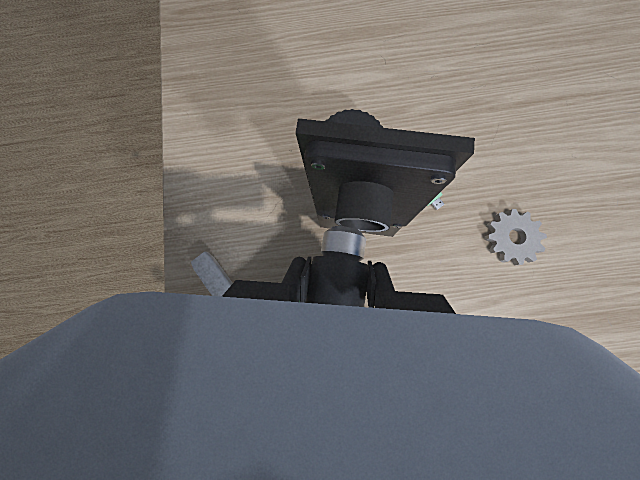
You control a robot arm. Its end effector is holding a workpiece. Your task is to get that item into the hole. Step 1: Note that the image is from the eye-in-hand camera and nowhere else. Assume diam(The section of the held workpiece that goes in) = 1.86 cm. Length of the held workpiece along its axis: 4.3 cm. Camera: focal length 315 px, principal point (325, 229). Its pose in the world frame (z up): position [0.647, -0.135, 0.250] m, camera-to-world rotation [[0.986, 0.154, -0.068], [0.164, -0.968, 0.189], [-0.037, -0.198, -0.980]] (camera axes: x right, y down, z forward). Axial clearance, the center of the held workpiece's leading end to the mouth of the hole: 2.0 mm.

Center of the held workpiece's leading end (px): (345, 230)
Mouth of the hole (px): (361, 225)
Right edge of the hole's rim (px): (384, 228)
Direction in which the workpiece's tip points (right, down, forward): [0.16, -0.96, 0.21]
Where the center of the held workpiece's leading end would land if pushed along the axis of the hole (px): (346, 225)
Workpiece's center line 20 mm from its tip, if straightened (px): (339, 276)
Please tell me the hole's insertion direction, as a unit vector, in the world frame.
[-0.02, 1.00, 0.00]
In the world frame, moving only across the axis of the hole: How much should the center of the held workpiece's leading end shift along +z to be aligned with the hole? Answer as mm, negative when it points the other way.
4.7
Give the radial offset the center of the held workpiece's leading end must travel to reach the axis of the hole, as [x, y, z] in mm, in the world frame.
[6.3, 0.1, 4.7]
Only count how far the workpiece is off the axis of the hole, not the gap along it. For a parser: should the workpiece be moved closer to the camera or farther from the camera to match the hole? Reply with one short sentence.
It should be moved closer to the camera.
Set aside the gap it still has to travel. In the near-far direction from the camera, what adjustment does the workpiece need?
Move it nearer the camera.
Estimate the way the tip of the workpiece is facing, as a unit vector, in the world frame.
[0.00, 1.00, -0.02]
